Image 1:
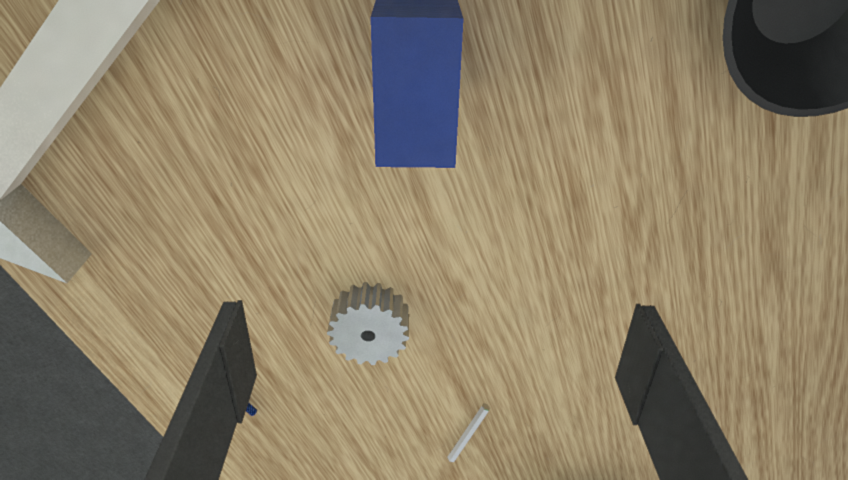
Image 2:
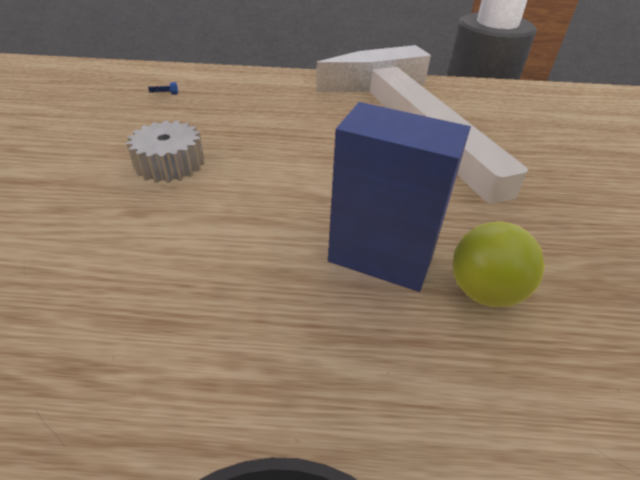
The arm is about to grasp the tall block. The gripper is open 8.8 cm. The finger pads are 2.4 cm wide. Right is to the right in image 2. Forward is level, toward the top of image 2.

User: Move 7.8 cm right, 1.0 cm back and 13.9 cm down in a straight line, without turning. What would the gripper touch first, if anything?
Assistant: Nothing
